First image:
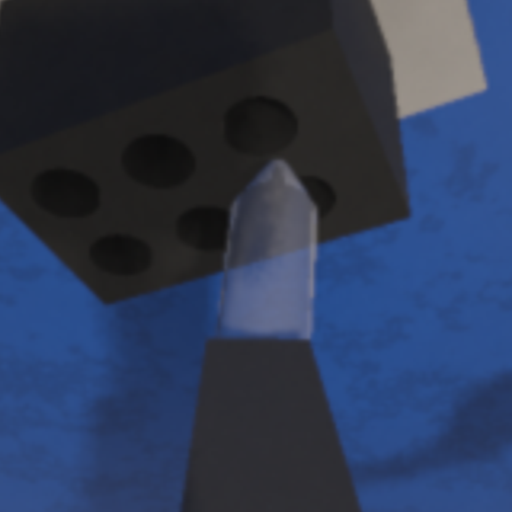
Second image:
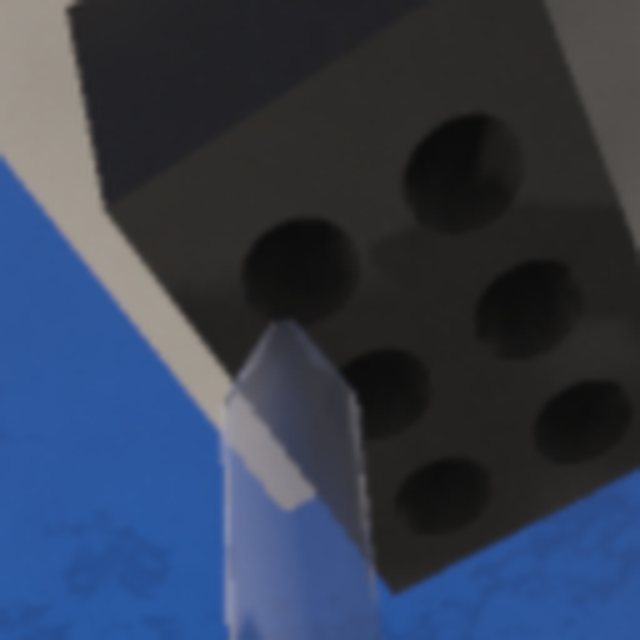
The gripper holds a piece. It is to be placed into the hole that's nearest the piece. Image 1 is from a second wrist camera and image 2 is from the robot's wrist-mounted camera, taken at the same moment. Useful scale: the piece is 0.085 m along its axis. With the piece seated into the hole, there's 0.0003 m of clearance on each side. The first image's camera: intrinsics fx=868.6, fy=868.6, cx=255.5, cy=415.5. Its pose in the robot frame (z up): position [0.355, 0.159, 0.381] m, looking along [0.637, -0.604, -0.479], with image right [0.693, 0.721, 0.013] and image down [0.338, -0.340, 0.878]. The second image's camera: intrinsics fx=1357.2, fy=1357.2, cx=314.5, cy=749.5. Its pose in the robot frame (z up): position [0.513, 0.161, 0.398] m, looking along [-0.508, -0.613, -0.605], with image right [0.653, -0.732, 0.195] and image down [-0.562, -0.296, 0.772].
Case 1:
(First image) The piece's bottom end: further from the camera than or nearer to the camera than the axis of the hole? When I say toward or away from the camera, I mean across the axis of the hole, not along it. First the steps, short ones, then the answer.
The first image: tip at (278, 168), hole at (259, 127)
The second image: tip at (283, 332), hole at (301, 274)
Let g be the gap along the axis, d the offset away from the first image's camera, and s the offset to the right in the first image
s ≈ 3.7 mm
In the first image it looks 7.9 mm out along the axis: 0.68 g + 0.73 d - 0.01 s = 7.9
In the second image it looks -4.4 mm across the axis (right is positive): 0.99 d + 0.17 s = -4.4
Solving: g = 17.1 mm, d = -5.1 mm
Final answer: Nearer

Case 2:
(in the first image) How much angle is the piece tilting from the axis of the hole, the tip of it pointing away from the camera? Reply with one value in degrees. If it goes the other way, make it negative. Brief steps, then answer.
If it were straight, the piece would be seen about 45° from end-on
It's seen about 37° from end-on
Its tail end leans 45 - 37 = 8° nearer to the camera, so its tip points further from the camera
Final answer: 8

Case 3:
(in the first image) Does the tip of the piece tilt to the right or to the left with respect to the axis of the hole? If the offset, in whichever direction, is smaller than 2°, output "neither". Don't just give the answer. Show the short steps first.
Tip at (278, 168)
30 mm back along its center line: (269, 272)
If it were straight, that would be at (282, 288)
The difference has a component of 12.9 px to the left
At about 5.46 px/mm, that's 12.9 / 5.46 = 2.4 mm
Its tail end leans asin(2.4 / 30) = 5° that way, so its tip points to the right
Final answer: Right
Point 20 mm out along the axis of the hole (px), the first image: (260, 197)
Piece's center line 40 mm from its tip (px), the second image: (300, 577)
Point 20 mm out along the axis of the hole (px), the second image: (330, 362)
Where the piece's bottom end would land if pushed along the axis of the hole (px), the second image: (260, 258)
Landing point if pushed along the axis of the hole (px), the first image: (276, 108)

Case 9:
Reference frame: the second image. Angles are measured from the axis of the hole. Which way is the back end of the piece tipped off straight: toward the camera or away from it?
The back end is tipped away from the camera.

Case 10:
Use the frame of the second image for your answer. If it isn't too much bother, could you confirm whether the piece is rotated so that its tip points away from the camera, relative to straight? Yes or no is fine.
No
